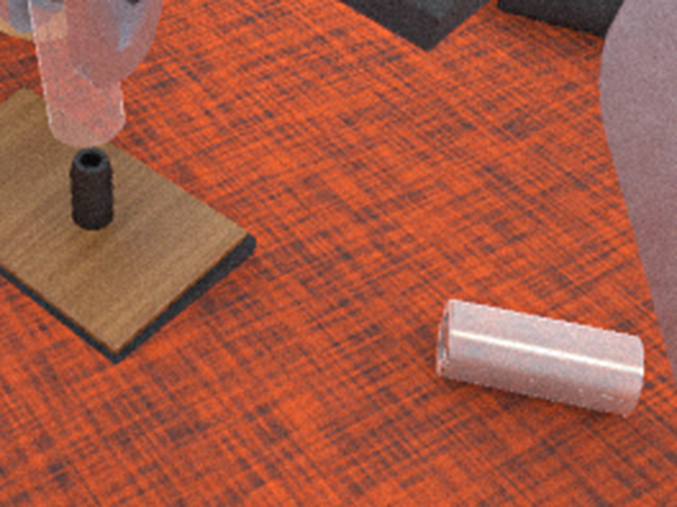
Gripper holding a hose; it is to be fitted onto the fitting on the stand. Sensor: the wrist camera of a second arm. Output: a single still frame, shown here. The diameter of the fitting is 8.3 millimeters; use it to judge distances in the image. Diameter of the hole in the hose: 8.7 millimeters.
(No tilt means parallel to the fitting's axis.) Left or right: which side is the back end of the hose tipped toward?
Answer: Left
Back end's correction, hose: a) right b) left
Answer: a
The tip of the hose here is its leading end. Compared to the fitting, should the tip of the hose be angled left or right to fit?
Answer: Left.
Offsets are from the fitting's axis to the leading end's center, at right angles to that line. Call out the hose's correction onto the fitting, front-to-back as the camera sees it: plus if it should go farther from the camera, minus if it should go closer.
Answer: +1.9 mm
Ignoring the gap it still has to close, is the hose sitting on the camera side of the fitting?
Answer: Yes
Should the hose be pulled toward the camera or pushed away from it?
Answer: pushed
